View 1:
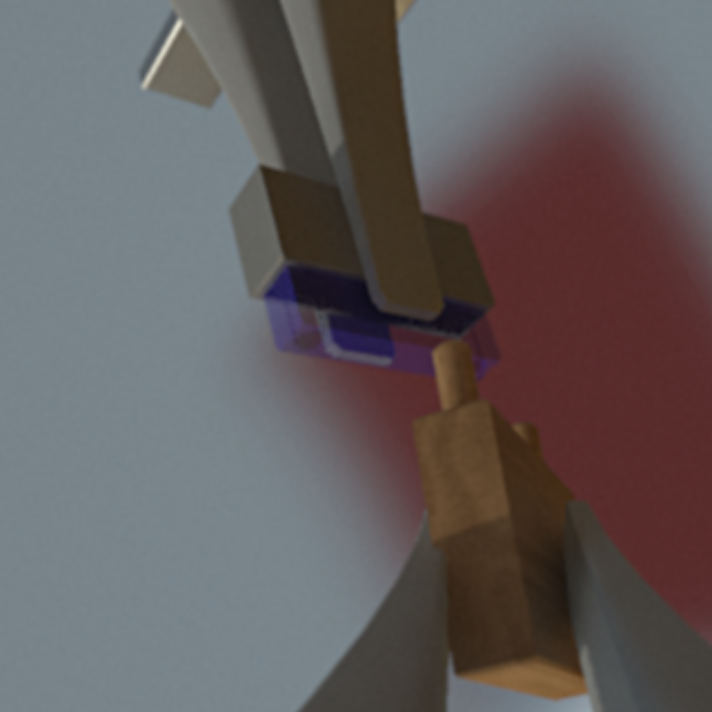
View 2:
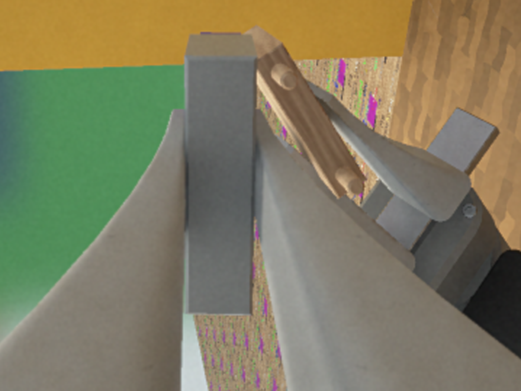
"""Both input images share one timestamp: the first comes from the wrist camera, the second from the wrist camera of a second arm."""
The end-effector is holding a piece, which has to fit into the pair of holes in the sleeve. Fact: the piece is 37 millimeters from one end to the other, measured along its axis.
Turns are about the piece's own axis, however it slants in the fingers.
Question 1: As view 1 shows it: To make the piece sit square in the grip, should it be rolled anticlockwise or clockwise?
Clockwise
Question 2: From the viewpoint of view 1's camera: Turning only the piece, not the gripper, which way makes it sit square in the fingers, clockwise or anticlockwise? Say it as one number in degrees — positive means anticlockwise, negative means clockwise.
-18
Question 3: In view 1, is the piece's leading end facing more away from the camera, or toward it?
Away
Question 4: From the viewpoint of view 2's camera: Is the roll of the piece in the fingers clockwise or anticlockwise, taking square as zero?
Clockwise
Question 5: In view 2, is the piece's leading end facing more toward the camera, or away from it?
Toward
